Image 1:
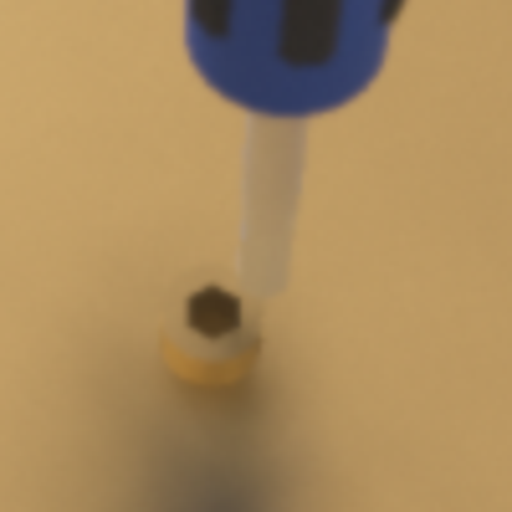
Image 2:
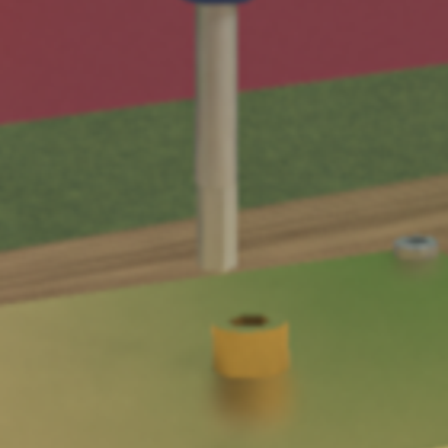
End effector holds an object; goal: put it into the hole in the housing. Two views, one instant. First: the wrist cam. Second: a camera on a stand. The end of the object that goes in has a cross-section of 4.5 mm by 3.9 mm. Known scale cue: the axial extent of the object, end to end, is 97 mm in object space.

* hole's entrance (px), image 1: [212, 311]
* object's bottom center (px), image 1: [262, 277]
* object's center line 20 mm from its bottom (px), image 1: [275, 141]
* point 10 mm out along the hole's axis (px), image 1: [217, 261]
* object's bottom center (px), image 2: [216, 267]
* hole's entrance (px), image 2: [249, 321]
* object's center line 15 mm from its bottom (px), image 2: [216, 137]
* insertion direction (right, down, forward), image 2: [0.00, 0.94, 0.34]
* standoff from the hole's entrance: 7 mm
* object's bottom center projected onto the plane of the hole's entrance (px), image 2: [219, 325]
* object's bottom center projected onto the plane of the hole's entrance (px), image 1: [258, 311]
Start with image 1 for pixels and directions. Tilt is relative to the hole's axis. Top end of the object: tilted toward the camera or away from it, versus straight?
Away
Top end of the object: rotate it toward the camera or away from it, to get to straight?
Toward
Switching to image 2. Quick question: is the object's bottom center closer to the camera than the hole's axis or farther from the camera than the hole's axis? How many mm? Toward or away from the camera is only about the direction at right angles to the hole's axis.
1 mm closer
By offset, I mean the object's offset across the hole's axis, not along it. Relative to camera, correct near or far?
Far
